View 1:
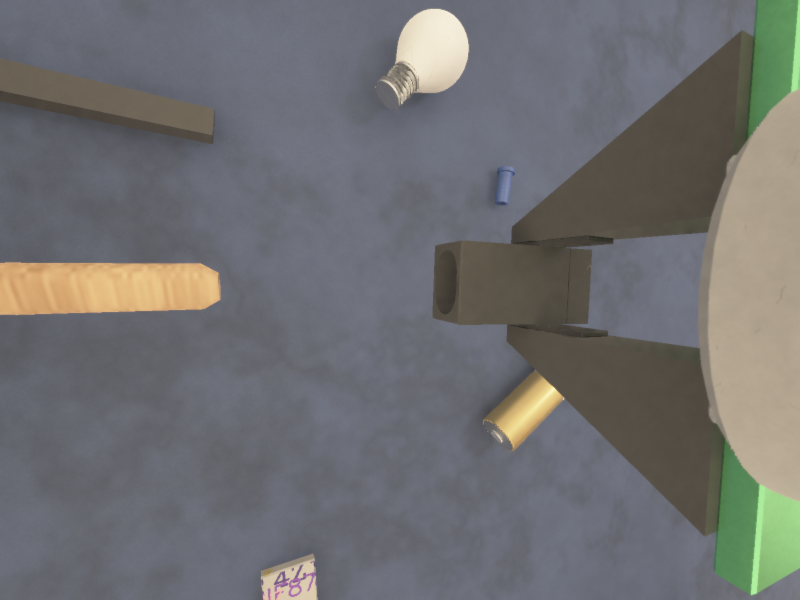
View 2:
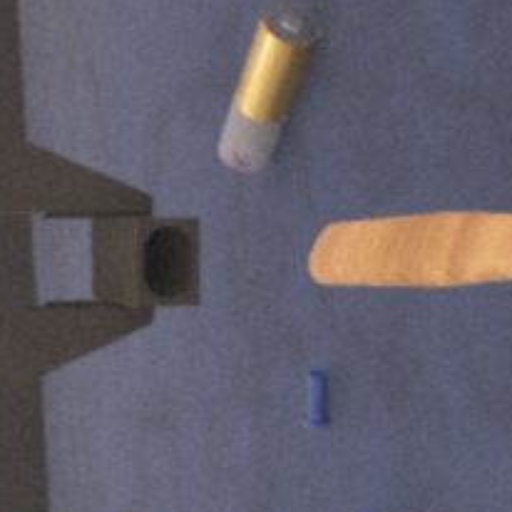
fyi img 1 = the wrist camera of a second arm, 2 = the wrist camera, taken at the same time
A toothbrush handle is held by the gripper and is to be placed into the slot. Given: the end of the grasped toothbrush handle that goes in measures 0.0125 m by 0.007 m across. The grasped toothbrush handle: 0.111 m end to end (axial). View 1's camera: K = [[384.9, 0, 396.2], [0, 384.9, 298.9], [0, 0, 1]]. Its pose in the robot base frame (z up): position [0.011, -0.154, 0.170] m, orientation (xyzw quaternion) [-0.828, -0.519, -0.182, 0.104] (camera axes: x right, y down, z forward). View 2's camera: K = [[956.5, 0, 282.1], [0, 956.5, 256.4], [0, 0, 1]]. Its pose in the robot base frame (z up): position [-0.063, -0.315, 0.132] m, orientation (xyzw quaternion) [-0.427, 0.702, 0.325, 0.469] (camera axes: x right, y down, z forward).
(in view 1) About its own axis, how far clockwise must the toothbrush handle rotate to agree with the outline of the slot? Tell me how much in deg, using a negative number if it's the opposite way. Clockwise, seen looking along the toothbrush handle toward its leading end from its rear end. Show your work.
Across its leading end, its midline runs from [218, 274] to [220, 298]
Matched to the slot, that would run from [218, 272] to [219, 300]
So it's rolled about 27° clockwise
So: -27
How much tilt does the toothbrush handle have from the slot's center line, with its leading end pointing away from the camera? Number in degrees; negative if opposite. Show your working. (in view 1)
Leading end at [219, 286]
30 mm back along its center line: [81, 288]
If it were straight, that would be at [81, 283]
The difference has a component of 0.0 px closer to the camera
At about 1.86 px/mm, that's 0.0 / 1.86 = 0.0 mm
Its rear end leans asin(0.0 / 30) = 0° that way
So: 0
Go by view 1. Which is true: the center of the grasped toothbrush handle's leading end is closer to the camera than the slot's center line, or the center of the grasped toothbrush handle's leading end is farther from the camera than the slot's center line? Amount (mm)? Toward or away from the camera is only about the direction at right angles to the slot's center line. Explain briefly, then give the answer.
View 1: leading end at [219, 286], slot at [445, 282]
View 2: leading end at [321, 254], slot at [168, 262]
Let g be the gap along the axis, d the offset away from view 1's camera, and s the offset downward in view 1
s ≈ 2.9 mm
In view 1 it looks 59.1 mm out along the axis: 0.89 g + 0.45 d - 0.01 s = 59.1
In view 2 it looks 30.0 mm out along the axis: 0.32 g + 0.94 d - 0.11 s = 30.0
Solving: g = 60.6 mm, d = 11.6 mm
So: 11.6 mm farther
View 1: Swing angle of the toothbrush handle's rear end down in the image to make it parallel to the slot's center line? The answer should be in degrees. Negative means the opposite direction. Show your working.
Leading end at [219, 286]
30 mm back along its center line: [81, 288]
If it were straight, that would be at [81, 283]
The difference has a component of 5.0 px down in the image
At about 4.21 px/mm, that's 5.0 / 4.21 = 1.2 mm
Its rear end leans asin(1.2 / 30) = 2° that way, so its leading end points up in the image
So: -2
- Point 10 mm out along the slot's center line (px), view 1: [413, 281]
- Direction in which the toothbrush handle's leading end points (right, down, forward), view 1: [0.94, -0.02, 0.33]
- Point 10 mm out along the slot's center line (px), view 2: [181, 263]
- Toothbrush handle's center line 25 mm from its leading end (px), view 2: [387, 251]
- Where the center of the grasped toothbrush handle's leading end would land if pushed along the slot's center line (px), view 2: [212, 249]
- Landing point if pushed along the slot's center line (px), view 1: [428, 291]
